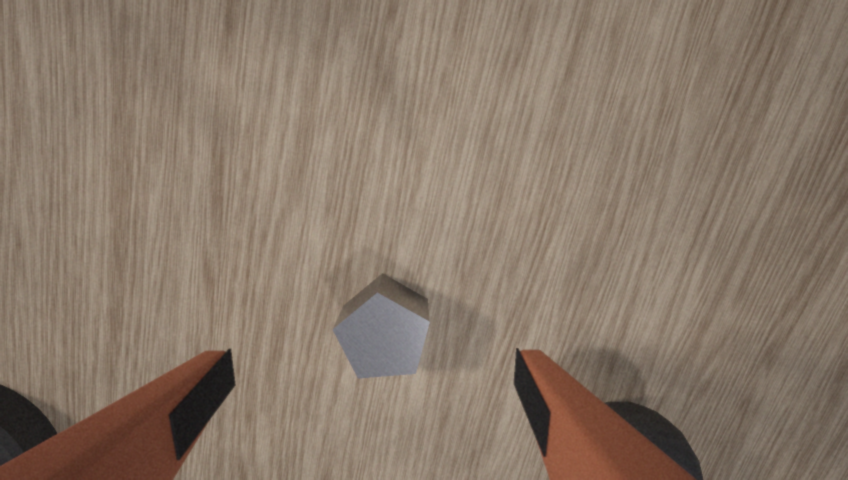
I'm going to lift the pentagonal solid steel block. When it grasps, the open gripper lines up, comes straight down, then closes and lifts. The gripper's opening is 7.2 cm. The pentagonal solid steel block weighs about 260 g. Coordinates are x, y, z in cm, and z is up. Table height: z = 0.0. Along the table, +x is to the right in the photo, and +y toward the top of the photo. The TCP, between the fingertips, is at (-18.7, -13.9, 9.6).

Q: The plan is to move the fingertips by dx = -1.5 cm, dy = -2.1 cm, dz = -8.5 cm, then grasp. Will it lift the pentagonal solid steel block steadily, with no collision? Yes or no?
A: Yes
